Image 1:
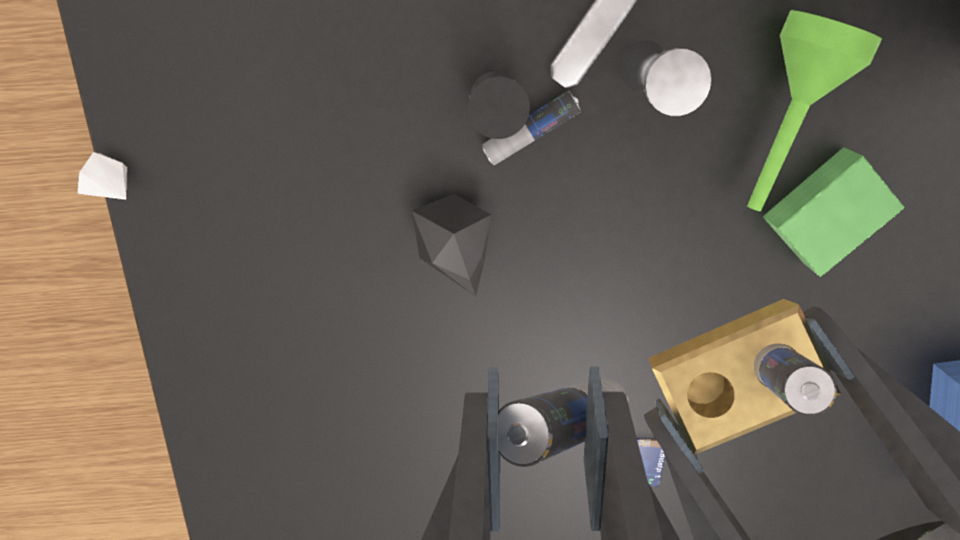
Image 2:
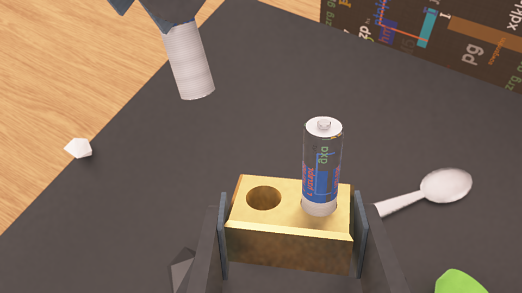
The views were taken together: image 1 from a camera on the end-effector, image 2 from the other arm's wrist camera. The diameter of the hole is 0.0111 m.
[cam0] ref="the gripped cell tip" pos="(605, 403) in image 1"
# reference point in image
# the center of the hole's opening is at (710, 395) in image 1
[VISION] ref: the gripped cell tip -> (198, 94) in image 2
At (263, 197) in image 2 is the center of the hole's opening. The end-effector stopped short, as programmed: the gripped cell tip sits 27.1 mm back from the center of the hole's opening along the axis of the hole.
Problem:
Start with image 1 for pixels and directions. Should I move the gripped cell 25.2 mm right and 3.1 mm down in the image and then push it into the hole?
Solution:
No. Tilt the gripped cell's tail end 18° right and 5° down in the image, pivoting on its tip. Then make that move, and slide it straight in.
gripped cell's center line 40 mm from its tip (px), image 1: (530, 430)
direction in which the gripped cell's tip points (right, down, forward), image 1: [0.43, 0.04, 0.90]
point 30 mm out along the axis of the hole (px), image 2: (260, 115)
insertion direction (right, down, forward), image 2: [0.03, 0.79, 0.61]
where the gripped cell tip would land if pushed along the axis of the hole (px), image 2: (208, 163)
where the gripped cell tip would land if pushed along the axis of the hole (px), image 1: (604, 379)
